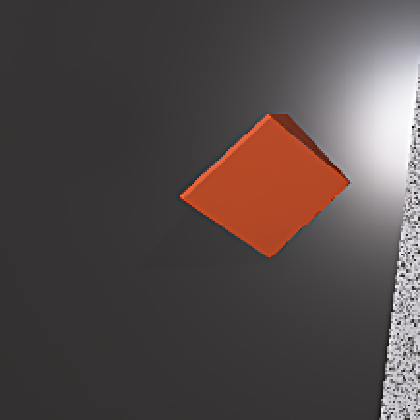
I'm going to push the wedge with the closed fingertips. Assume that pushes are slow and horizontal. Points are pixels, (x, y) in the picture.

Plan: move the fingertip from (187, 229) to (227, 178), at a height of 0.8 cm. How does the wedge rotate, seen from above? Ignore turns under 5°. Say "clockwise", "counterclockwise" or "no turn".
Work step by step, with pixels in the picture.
In the picture, it goes mostly up.
The center of mass is at (263, 177).
The push's line passes left of the center of mass.
Pushing up, left of the center of mass, turns it clockwise.
Answer: clockwise
